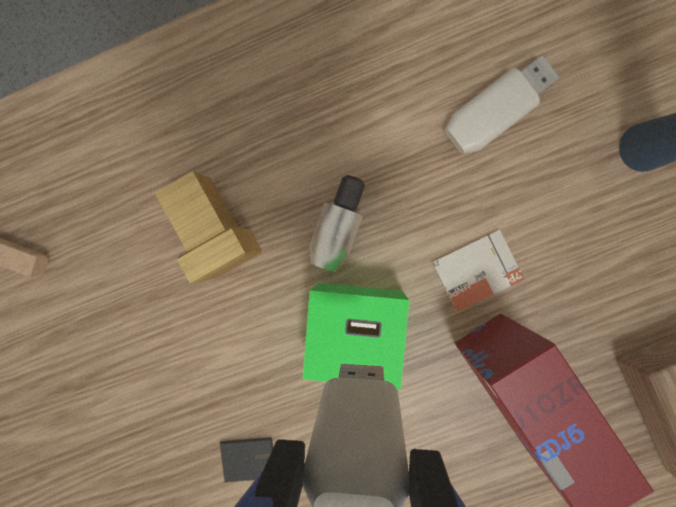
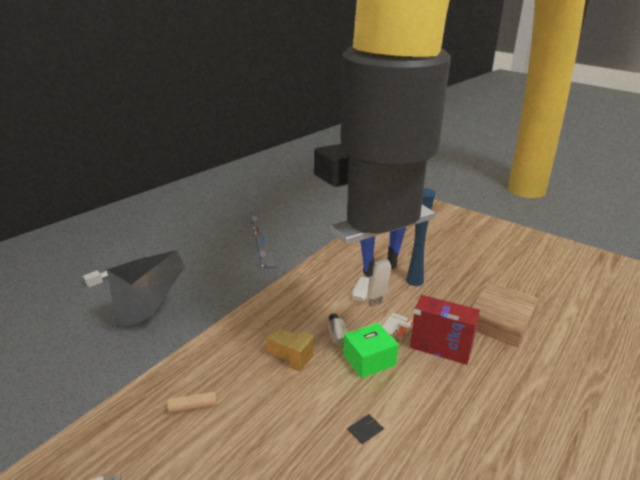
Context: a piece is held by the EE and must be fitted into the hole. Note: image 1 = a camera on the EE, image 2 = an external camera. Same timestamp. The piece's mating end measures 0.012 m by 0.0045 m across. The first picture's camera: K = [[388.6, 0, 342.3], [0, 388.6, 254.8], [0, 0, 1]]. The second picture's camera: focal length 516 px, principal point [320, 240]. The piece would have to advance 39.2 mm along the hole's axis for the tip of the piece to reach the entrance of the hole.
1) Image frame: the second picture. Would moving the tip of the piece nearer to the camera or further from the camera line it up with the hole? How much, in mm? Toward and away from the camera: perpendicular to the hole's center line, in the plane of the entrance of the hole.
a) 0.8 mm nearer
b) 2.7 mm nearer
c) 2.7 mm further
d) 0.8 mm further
c
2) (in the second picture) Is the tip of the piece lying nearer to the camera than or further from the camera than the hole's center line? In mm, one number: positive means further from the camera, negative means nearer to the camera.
-2.7
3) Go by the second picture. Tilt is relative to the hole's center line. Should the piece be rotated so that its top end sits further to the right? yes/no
no
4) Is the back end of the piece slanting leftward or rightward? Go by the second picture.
It slants rightward.
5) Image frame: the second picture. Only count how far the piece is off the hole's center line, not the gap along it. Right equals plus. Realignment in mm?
-1.9 mm
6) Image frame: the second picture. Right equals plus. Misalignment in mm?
1.9 mm
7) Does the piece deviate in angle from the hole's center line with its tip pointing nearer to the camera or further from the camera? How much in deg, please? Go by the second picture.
6° further
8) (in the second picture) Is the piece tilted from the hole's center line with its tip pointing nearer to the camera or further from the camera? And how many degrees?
6° further
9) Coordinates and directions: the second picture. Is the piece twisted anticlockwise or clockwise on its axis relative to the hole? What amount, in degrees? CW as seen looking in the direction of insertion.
3° anticlockwise
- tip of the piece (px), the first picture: [361, 372]
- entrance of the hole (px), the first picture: [363, 328]
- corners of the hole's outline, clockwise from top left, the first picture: [347, 320], [380, 323], [378, 335], [346, 332]
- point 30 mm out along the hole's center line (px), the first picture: [362, 350]
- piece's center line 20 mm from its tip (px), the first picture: [359, 411]
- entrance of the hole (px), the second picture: [370, 335]
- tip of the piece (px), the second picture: [375, 303]
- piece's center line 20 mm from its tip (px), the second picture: [377, 287]
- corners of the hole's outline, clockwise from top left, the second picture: [363, 335], [375, 331], [377, 334], [366, 338]
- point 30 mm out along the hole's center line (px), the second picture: [372, 310]
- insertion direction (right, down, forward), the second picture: [0.00, 0.86, 0.52]
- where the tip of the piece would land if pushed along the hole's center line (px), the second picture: [372, 337]
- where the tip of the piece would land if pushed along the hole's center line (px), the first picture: [362, 336]
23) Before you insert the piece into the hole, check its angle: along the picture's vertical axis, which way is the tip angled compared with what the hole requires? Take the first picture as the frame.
Up
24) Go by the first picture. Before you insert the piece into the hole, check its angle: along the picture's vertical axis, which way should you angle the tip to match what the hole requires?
Down
